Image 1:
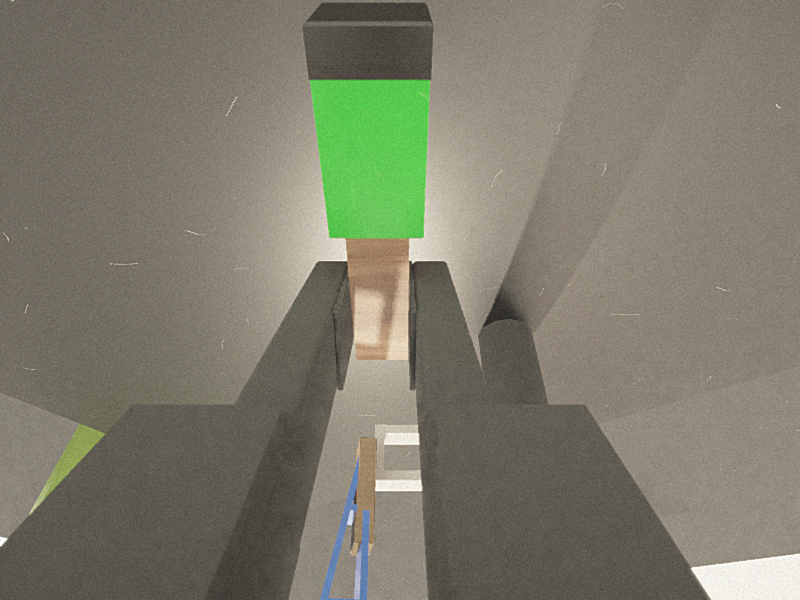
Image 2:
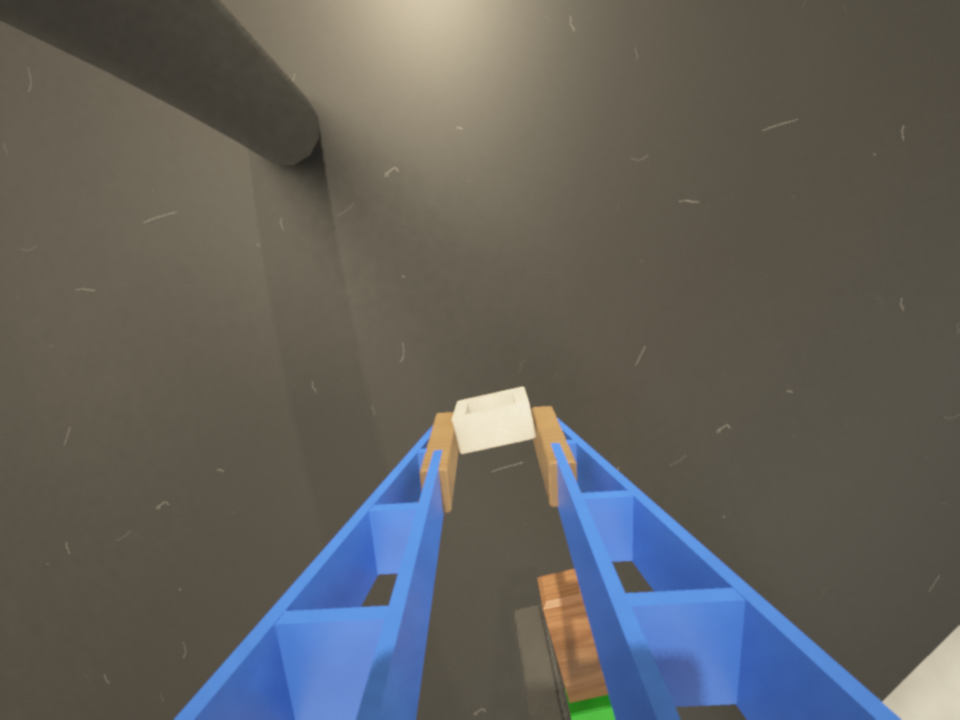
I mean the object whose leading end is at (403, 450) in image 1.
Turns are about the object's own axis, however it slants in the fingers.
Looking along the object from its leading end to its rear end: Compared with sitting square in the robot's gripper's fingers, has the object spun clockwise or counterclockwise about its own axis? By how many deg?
1° counterclockwise
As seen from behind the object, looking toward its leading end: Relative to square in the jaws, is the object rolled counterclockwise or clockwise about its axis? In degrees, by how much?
1° clockwise
